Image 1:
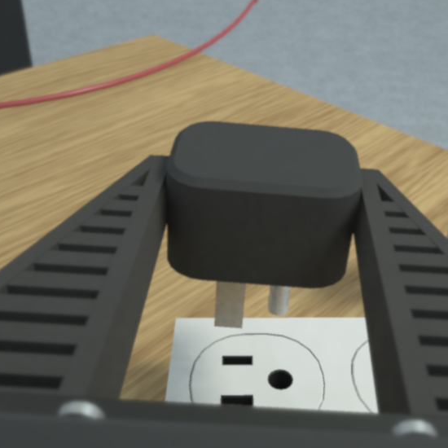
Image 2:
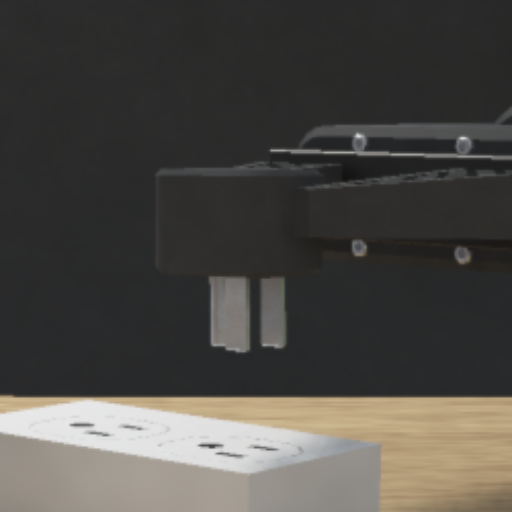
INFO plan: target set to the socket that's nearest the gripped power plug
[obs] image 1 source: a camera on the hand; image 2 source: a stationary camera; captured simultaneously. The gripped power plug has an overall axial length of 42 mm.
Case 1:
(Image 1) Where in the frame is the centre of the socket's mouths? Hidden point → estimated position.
(257, 379)
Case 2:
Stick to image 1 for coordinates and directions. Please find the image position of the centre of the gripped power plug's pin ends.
(252, 308)
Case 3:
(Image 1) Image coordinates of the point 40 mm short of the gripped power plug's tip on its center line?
(265, 161)
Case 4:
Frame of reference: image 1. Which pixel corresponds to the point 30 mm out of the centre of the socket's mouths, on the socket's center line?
(261, 290)
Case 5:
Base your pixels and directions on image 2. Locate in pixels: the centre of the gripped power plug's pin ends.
(239, 347)
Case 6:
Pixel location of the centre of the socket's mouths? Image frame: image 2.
(230, 448)
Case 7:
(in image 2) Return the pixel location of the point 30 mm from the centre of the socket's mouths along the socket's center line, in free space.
(233, 324)
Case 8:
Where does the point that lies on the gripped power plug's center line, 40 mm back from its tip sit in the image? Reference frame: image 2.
(238, 178)
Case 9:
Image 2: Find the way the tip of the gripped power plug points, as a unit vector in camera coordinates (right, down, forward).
[0.00, 1.00, 0.08]
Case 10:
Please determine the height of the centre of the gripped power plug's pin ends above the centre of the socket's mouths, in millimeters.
24.6 mm
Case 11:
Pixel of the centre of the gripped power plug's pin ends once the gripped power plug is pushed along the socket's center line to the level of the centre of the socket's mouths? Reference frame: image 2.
(236, 449)
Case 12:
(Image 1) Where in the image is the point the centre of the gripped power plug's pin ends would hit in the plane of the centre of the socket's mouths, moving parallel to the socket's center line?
(250, 380)
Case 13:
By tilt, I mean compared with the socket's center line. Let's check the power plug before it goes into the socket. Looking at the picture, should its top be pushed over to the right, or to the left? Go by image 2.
Right
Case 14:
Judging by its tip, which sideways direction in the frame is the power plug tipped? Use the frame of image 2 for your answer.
Right
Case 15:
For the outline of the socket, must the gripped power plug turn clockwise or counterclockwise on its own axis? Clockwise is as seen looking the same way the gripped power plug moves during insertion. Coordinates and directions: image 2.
Counterclockwise
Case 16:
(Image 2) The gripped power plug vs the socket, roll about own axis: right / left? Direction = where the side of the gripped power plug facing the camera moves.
Left
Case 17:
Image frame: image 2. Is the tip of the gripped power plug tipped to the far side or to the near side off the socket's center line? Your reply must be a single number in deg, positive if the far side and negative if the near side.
-2
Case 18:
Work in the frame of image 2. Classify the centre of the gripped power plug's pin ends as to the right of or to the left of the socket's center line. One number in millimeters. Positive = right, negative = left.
1.6
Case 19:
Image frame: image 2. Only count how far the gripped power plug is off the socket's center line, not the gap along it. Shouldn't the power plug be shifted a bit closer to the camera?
No
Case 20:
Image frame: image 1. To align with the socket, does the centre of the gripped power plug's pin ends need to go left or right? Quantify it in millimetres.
Right, 1.9 mm
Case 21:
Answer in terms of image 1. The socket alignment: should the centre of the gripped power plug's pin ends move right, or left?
Right
